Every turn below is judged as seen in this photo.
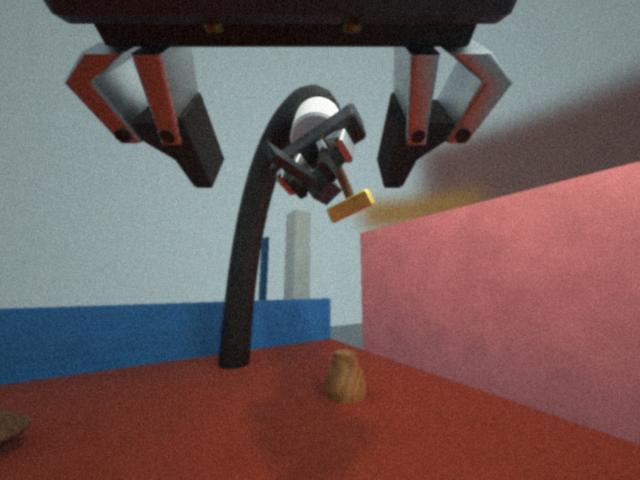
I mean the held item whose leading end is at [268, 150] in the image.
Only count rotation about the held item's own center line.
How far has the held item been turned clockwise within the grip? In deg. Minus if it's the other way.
-18.5

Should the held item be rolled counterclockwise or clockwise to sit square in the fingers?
Clockwise
